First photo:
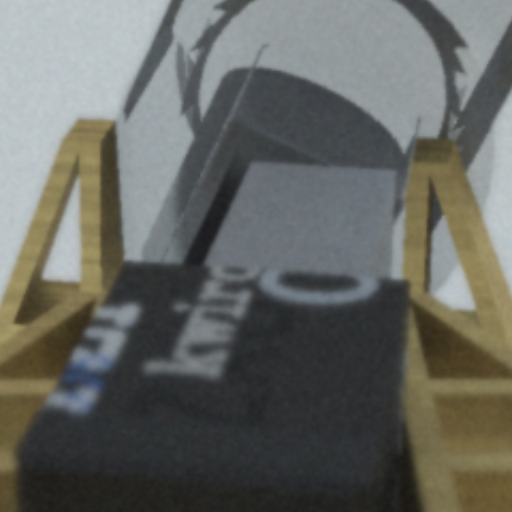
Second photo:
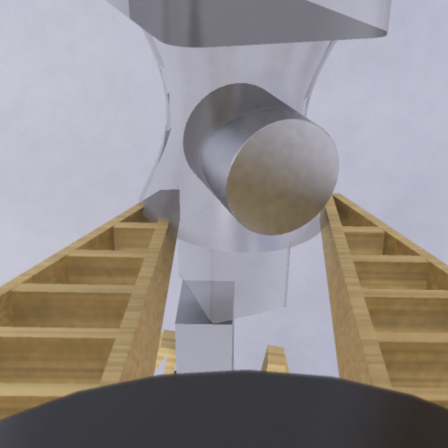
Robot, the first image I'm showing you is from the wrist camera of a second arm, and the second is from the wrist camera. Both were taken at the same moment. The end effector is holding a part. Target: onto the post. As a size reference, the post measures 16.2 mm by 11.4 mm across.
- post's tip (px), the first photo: (321, 259)
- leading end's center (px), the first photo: (268, 260)
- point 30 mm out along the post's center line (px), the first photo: (363, 131)
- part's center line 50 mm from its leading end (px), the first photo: (332, 65)
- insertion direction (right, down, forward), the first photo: [-0.17, 0.42, -0.89]
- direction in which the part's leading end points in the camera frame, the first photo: [-0.15, 0.44, -0.89]
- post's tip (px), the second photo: (206, 301)
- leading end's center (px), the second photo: (230, 288)
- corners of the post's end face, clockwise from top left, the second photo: (182, 280), (234, 281), (232, 324), (174, 323)
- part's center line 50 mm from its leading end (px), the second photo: (237, 45)
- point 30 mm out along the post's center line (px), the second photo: (204, 170)
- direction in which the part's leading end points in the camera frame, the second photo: [-0.05, 0.91, 0.42]
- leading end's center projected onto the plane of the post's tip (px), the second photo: (230, 308)
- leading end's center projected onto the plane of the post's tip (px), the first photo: (258, 284)
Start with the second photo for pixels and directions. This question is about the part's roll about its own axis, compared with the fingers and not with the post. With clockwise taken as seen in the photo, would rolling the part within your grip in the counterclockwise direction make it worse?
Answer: Yes
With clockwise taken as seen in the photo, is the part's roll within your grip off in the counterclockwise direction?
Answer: Yes
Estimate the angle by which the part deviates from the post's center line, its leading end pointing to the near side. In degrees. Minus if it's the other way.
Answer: 1
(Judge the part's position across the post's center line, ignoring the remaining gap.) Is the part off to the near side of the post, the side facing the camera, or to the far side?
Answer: near
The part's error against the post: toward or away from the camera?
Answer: Toward
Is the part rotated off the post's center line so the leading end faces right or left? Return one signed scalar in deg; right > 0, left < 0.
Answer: -1
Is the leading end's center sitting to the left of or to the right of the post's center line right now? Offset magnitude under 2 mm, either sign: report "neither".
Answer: right
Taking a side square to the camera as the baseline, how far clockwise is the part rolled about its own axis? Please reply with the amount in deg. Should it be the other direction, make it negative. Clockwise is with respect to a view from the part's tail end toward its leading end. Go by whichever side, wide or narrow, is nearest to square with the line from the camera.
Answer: -23
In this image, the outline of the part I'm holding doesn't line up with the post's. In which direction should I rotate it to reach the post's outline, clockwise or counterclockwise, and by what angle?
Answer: Clockwise, 24°.
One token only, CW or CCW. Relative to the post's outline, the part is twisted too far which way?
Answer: CCW
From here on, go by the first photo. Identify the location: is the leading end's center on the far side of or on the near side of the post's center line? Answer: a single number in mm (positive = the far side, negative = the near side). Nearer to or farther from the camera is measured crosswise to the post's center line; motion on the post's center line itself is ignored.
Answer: 4.1
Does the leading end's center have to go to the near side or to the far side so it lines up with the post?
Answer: near side
